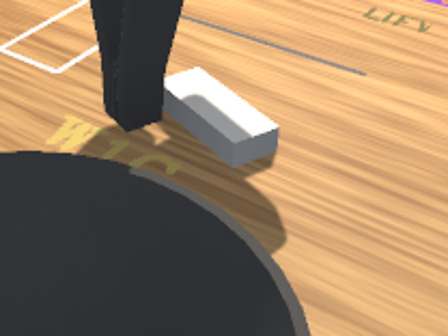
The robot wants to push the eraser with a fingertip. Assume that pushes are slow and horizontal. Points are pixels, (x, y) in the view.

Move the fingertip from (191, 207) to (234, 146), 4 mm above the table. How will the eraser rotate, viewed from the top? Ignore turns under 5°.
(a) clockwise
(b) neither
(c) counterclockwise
c
